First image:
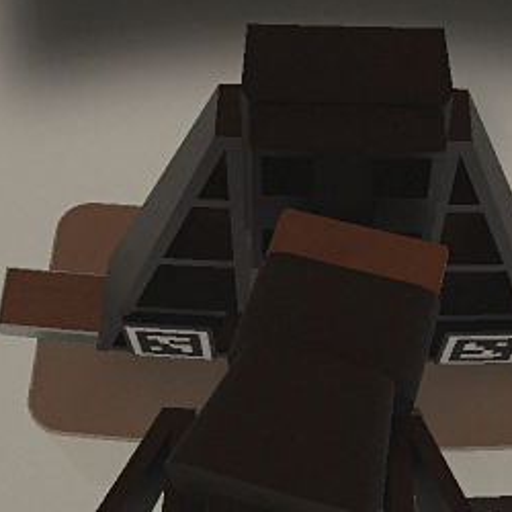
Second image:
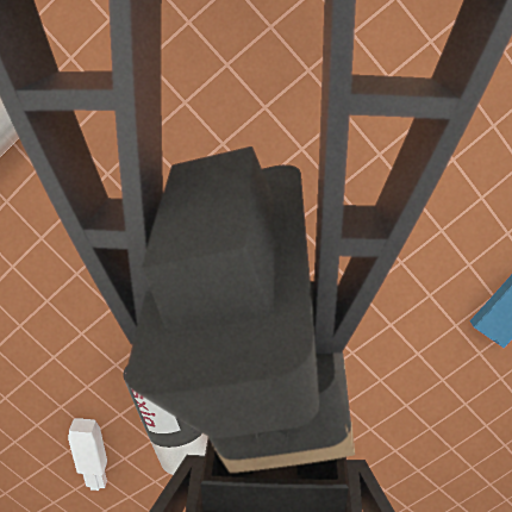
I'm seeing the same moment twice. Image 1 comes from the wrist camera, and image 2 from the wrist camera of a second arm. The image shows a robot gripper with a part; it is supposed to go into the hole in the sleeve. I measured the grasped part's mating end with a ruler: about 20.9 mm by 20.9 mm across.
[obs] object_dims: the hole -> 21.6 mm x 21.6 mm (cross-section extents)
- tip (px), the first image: (363, 263)
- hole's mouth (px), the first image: (343, 214)
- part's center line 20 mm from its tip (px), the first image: (319, 402)
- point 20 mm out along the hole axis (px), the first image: (344, 337)
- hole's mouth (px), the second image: (276, 436)
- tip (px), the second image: (291, 417)
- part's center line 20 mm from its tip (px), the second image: (260, 343)
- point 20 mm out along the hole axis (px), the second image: (278, 350)
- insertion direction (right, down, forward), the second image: [-0.02, 0.95, 0.31]
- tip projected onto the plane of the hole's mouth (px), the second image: (290, 444)
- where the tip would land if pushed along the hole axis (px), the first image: (362, 225)
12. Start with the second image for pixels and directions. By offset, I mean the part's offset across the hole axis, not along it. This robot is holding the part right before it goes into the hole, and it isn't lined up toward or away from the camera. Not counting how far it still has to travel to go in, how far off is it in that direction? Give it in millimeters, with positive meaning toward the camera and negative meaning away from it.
+2.0 mm
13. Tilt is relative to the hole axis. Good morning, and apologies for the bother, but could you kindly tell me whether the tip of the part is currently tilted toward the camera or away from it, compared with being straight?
Away
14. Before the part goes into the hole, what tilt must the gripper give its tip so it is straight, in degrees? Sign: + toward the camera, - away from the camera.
+13°
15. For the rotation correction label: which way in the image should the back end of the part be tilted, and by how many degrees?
Right, 15°
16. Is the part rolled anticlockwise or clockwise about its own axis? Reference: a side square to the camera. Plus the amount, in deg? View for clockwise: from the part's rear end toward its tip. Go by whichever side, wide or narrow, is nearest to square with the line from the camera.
17 deg clockwise
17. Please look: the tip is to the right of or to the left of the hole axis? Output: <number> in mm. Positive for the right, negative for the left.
2.7
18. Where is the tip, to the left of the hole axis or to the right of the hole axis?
right
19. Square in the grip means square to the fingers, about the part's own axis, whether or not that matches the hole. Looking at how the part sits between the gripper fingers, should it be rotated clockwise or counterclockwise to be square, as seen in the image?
Clockwise
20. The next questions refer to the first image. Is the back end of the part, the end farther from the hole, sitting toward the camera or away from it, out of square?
Away from it
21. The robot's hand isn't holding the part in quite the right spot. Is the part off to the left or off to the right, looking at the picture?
It's off to the right.
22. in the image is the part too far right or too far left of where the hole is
too far right
